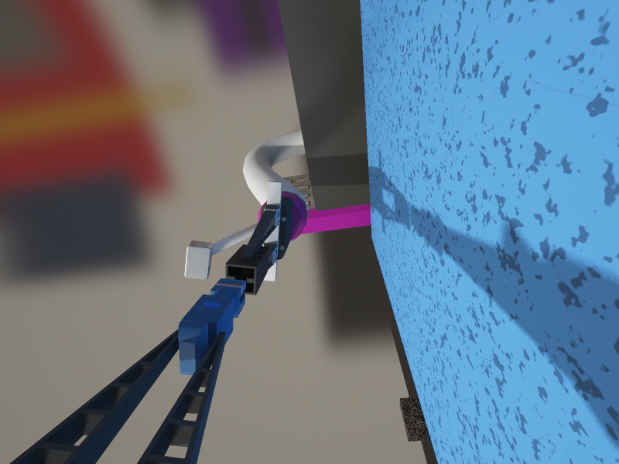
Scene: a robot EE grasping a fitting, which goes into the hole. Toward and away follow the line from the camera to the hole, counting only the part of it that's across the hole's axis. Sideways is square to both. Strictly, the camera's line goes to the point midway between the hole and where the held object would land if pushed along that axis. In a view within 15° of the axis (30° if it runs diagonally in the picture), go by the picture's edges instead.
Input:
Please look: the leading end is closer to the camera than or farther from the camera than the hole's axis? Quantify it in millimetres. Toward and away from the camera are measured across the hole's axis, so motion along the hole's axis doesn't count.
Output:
closer, 0.1 mm

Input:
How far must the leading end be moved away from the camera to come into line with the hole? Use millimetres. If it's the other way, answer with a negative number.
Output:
0.1

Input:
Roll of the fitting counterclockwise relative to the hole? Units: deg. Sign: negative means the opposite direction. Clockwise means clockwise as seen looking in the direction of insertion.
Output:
0

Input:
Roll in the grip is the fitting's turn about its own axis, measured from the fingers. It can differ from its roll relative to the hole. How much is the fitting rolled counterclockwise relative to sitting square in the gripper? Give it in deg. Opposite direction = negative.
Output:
0

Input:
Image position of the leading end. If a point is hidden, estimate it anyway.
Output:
(235, 287)

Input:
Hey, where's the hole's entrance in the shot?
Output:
(240, 279)

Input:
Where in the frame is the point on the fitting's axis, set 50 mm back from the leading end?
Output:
(204, 333)

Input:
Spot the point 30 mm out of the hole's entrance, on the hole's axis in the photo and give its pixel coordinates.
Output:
(226, 301)

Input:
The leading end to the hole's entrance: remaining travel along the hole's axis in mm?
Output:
11.6 mm

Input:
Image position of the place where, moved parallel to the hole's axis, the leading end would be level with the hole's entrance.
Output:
(240, 279)
